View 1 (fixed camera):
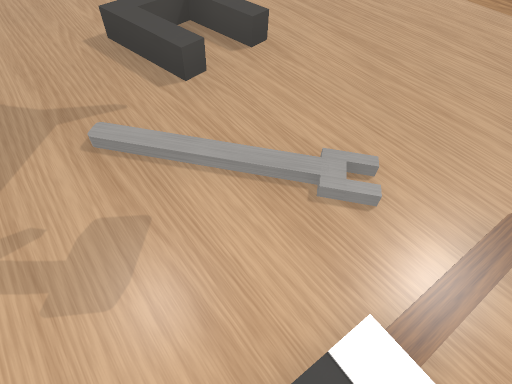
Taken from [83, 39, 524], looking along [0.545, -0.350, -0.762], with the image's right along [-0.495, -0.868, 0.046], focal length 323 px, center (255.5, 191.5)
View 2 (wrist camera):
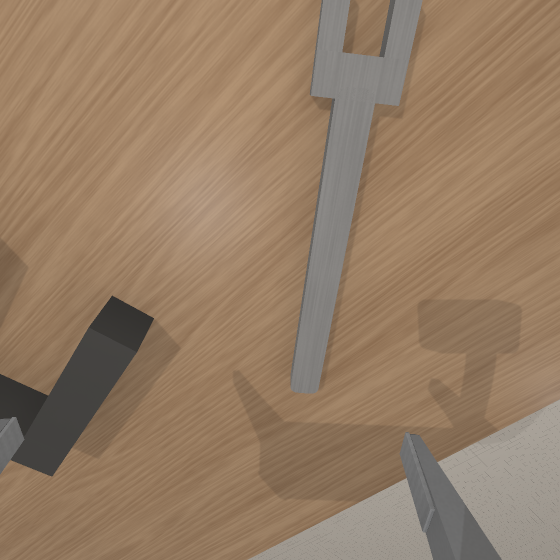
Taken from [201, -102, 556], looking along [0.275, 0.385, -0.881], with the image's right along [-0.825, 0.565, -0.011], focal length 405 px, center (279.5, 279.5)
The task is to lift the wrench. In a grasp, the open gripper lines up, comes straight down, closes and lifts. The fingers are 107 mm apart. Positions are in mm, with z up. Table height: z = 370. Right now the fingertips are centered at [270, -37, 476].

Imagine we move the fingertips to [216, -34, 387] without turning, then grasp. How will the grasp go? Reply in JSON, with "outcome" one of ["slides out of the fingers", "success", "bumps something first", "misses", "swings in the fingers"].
{"outcome": "misses"}

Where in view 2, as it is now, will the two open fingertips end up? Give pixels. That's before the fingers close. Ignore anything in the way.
[221, 223] and [463, 234]

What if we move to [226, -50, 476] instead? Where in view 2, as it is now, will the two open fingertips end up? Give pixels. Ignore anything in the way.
[99, 325] and [545, 343]

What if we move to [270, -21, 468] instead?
[77, 436] and [418, 449]
